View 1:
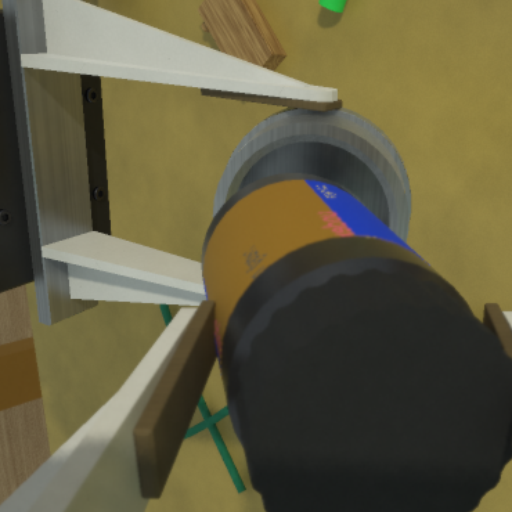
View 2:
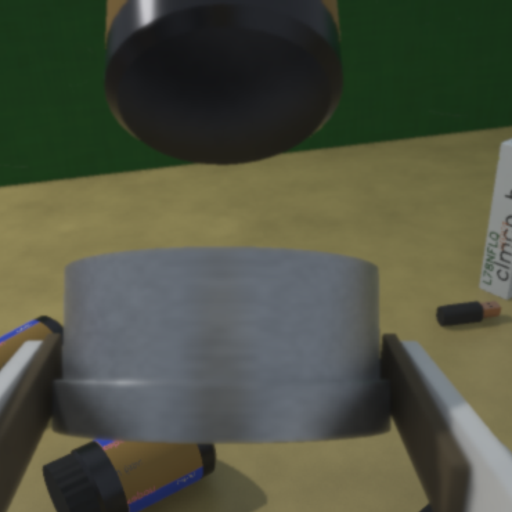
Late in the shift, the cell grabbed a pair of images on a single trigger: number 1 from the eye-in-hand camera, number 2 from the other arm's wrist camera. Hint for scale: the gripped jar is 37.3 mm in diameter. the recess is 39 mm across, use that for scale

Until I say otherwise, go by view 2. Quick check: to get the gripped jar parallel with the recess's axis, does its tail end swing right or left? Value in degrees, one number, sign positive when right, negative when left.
1

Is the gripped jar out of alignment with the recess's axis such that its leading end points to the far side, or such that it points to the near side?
Near side

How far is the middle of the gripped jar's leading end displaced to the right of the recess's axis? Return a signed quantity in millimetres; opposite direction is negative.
0.4

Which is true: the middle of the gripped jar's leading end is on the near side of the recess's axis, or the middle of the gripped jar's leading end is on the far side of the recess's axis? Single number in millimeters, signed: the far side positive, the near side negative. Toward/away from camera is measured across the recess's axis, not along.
-2.3

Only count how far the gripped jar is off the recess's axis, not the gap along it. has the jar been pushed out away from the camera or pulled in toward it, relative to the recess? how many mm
pulled in toward the camera, 2.3 mm

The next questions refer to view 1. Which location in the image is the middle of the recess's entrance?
[310, 222]

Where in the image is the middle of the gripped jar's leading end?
[289, 258]

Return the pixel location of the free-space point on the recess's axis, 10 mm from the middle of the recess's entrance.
[307, 234]

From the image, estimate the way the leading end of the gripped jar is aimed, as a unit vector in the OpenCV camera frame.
[-0.24, -0.37, 0.90]

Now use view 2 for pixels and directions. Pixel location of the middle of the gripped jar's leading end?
[224, 105]

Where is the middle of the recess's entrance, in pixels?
[221, 274]

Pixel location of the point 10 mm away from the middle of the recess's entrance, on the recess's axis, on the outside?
[221, 211]

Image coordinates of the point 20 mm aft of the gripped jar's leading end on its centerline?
[221, 5]

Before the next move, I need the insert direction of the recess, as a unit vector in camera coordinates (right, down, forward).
[0.00, 1.00, -0.06]

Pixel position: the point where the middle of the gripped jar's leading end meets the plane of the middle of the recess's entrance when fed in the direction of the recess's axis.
[224, 272]

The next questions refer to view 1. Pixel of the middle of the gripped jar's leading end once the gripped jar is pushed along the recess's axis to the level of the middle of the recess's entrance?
[301, 223]

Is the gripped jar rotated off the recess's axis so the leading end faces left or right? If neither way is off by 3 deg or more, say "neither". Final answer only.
Left

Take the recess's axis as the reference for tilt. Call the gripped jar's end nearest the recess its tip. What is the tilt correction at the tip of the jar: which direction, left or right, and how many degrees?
Right, 15°
